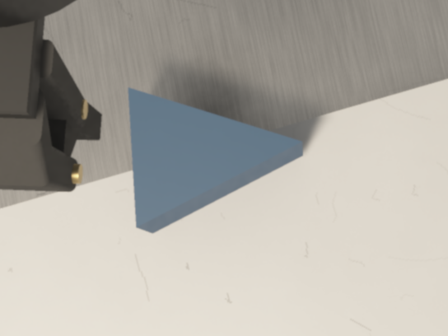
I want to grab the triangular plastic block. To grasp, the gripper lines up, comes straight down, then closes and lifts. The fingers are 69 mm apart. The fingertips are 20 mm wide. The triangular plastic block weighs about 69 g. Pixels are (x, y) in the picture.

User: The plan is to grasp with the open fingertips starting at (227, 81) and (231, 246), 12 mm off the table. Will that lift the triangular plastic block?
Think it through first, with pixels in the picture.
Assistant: Way in: clear.
The fingers overlap it by 31 mm from their tips.
Width at the pads: 32 mm
Once gripped, the pads press on it about 25° from head-on.
Weight: about 69 g
Center of mass: (194, 158), 13 mm horizontally from the middle of where it's gripped
The pads can hold that.
Answer: Yes
